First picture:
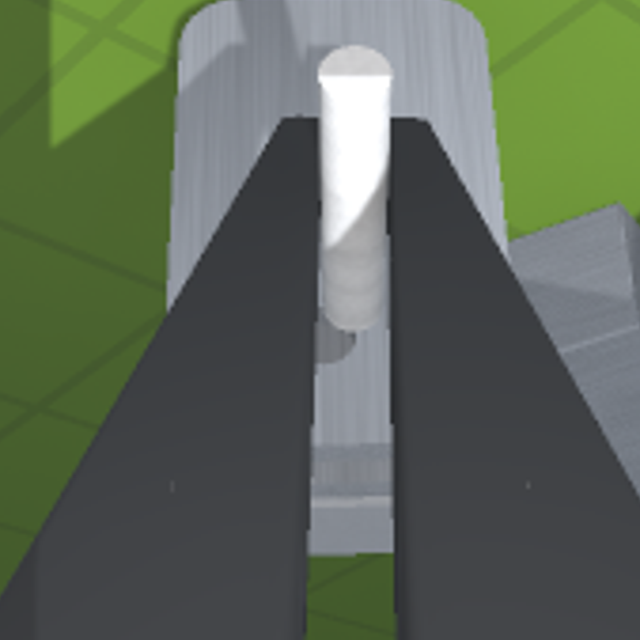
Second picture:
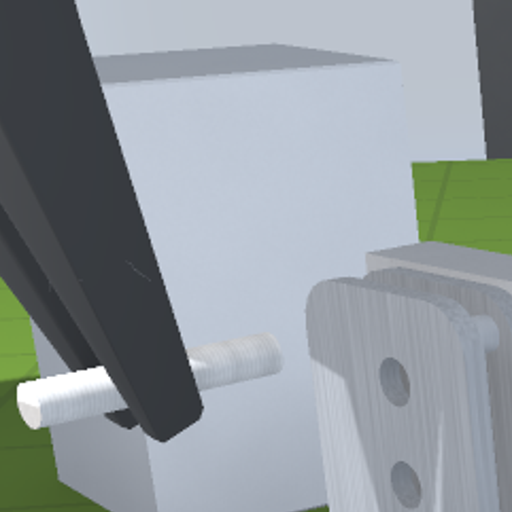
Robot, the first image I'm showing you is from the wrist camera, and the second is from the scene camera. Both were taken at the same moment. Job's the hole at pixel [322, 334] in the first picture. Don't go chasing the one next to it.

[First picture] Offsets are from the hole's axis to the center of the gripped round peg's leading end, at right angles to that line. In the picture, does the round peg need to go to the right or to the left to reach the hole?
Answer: It needs to go to the left.

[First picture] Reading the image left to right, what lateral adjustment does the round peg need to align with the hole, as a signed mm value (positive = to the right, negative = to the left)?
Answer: -2.9 mm

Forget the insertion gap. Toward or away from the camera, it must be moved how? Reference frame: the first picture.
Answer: Away from the camera

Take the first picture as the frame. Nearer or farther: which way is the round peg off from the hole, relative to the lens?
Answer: Nearer
